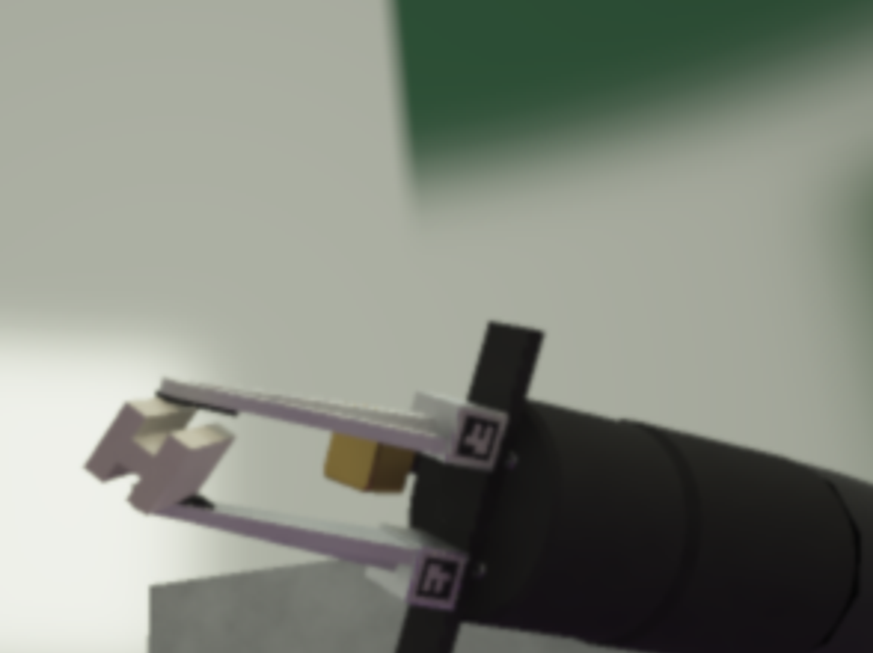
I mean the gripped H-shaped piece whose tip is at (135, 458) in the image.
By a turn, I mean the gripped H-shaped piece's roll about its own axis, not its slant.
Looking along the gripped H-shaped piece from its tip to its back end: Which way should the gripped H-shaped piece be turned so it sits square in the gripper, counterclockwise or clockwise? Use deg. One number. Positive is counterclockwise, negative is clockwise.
+19.9
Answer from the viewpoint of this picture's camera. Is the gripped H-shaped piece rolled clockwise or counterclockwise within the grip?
clockwise
